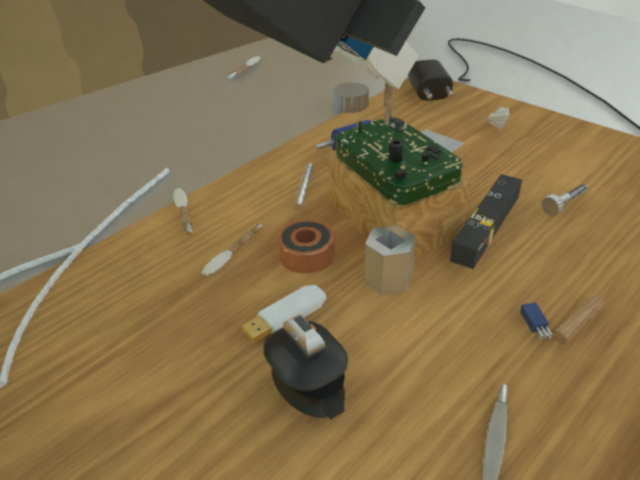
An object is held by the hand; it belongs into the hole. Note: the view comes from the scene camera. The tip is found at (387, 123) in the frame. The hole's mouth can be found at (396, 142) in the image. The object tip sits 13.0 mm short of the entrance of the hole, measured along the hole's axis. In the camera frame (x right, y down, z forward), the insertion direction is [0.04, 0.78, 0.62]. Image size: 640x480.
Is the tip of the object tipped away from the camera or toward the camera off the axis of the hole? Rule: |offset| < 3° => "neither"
neither

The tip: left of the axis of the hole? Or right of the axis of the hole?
left

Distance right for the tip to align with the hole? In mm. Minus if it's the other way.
+5.7
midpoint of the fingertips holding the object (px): (393, 65)
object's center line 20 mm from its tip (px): (388, 92)
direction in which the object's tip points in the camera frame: [0.03, 0.78, 0.62]
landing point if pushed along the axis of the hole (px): (386, 143)
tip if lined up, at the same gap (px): (397, 123)
